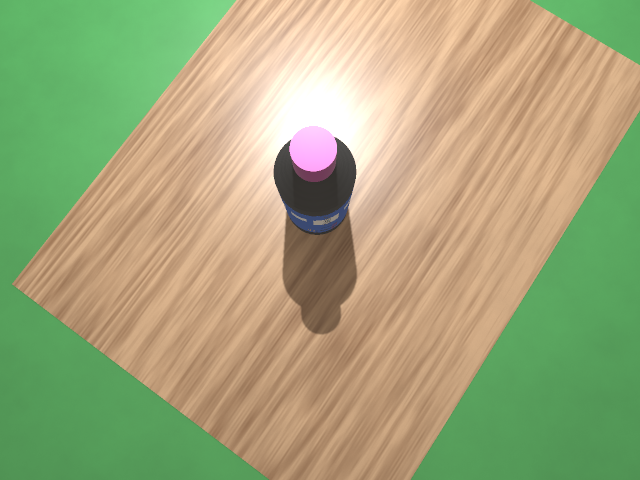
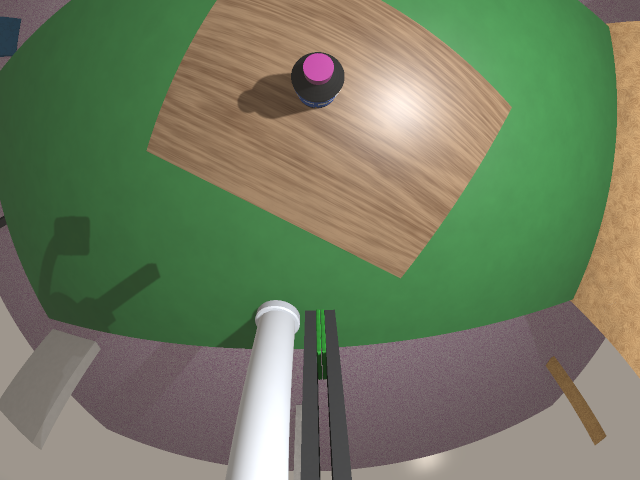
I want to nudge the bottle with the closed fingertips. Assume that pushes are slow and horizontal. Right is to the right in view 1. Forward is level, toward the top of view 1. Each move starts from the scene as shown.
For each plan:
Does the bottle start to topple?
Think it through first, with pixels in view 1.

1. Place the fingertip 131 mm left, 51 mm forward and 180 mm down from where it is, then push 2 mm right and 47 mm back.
Center of mass: (316, 187)
Path: (311, 100) to (314, 172)
The push is 135 mm up, and the edge of the base is 29 mm past the center of mass.
Tipping takes table friction over about 0.2, and most tables have more.
Answer: Yes

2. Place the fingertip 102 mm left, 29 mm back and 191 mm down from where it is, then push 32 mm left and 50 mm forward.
Center of mass: (316, 187)
Path: (358, 227) to (307, 151)
The push is 124 mm up, and the edge of the base is 29 mm past the center of mass.
Tipping takes table friction over about 0.2, and most tables have more.
Answer: Yes
